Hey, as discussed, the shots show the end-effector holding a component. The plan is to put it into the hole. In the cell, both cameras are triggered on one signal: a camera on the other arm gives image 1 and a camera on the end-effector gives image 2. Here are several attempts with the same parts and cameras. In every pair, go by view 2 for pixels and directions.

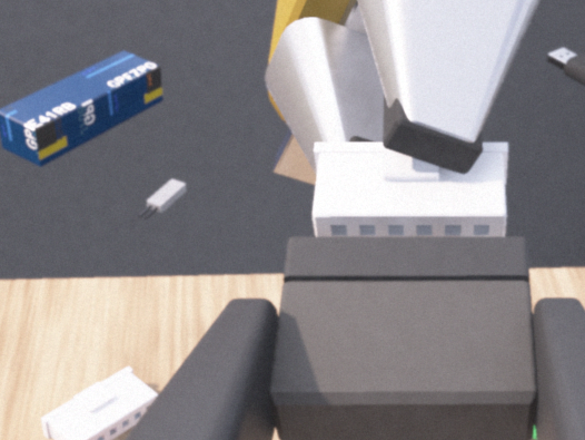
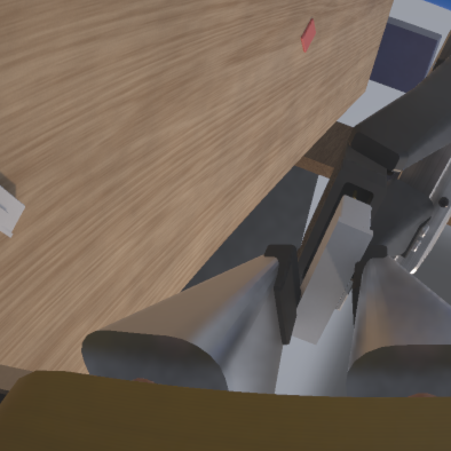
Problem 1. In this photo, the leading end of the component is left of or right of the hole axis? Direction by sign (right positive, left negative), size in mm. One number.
-0.1
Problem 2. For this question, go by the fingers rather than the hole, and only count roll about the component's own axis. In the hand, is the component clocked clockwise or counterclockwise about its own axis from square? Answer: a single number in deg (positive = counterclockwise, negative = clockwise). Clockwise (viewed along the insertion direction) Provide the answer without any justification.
-26
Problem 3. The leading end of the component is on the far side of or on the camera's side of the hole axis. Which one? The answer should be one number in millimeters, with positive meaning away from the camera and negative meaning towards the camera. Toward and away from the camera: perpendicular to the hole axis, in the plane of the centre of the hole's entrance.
0.0
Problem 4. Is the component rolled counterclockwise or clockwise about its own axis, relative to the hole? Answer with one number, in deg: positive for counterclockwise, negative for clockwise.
0

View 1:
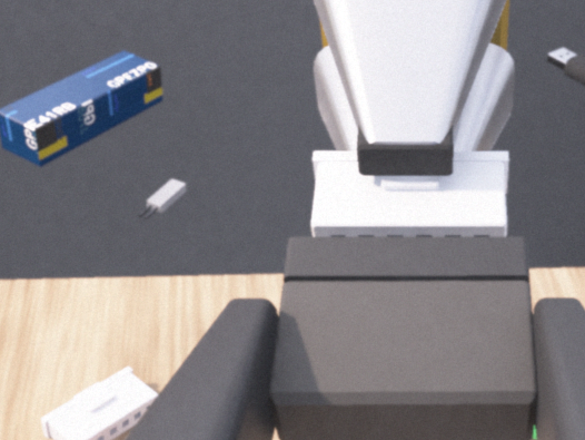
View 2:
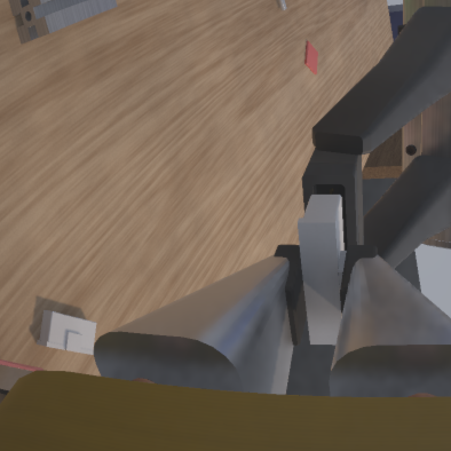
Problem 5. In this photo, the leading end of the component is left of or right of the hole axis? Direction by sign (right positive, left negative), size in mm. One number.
0.0
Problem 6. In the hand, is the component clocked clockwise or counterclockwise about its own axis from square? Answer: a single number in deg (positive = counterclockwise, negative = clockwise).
0
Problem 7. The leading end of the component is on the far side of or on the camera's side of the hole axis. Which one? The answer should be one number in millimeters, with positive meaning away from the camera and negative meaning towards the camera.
0.0
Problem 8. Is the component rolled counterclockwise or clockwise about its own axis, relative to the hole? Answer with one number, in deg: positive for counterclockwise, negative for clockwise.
0
